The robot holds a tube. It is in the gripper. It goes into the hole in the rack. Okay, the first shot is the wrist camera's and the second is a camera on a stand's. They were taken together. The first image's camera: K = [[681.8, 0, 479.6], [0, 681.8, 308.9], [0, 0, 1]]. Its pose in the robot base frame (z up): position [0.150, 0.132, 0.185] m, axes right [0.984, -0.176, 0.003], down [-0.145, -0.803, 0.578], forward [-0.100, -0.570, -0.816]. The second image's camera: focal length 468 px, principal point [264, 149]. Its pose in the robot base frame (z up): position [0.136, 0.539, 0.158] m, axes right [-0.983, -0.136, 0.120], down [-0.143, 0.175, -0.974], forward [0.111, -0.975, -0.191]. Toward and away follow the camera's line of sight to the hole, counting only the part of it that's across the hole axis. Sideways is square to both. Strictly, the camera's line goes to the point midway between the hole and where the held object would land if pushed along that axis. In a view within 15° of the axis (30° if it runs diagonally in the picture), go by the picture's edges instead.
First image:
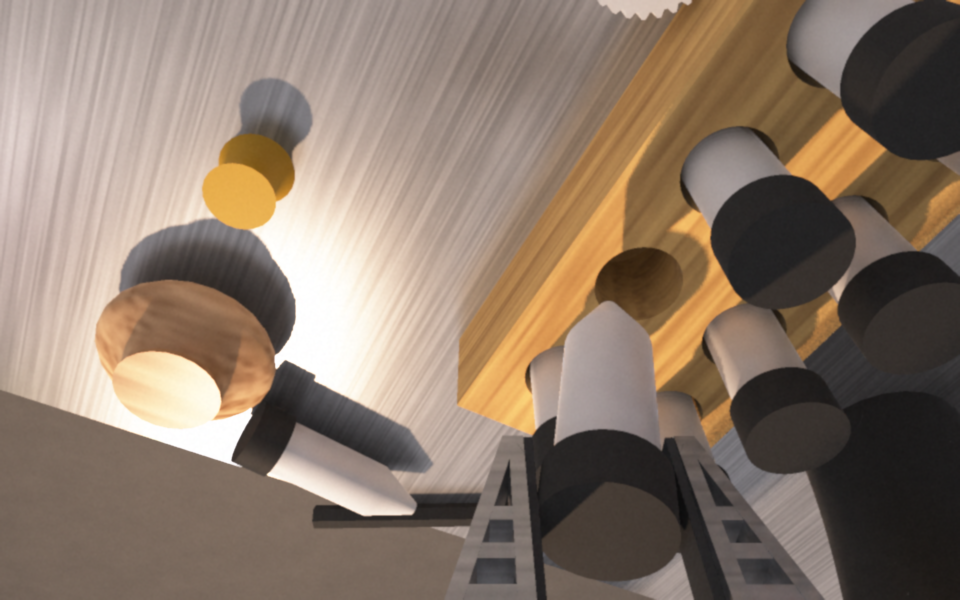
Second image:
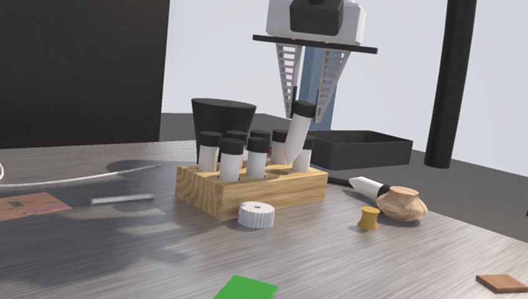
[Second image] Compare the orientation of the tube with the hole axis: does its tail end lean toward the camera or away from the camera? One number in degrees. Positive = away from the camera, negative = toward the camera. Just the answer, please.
-6
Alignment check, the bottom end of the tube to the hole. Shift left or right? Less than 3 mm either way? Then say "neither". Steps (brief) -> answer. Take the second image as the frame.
Tip at [288, 163], hole at [278, 172]
Gap along the axis ≈ 12.0 mm
Pushed straight in, it lands at [286, 174]
Its miss has a component of 8.5 px right
Scale that way ≈ 0.89 px/mm
Offset = 8.5 / 0.89 = 9.6 mm
=> Left
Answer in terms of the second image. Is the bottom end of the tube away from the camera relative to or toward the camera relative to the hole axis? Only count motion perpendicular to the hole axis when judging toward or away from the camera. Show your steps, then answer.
The second image: tip at [288, 163], hole at [278, 172]
The first image: tip at [608, 309], hole at [638, 285]
Let g be the gap along the axis, d the offset away from the second image's camera, and s the offset to the right in the second image
s ≈ 9.5 mm
In the second image it looks 10.9 mm out along the axis: 0.97 g + 0.23 d = 10.9
In the first image it looks 3.3 mm out along the axis: 0.58 g + 0.8 d - 0.13 s = 3.3
Solving: g = 11.9 mm, d = -3.0 mm
=> Toward
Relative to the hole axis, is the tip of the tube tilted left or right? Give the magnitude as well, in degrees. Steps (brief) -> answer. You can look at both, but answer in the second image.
Tip at [288, 163]
50 mm back along its center line: [300, 121]
If it were straight, that would be at [294, 119]
The difference has a component of 6.8 px right
At about 0.92 px/mm, that's 6.8 / 0.92 = 7.4 mm
Its tail end leans asin(7.4 / 50) = 9° that way, so its tip points left
=> Left, 9°
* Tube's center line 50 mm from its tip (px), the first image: [606, 447]
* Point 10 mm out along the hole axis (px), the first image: [646, 306]
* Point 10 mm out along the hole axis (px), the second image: [279, 163]
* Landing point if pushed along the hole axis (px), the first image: [601, 283]
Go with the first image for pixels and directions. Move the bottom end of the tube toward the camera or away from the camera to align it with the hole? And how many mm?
Away, 4.1 mm
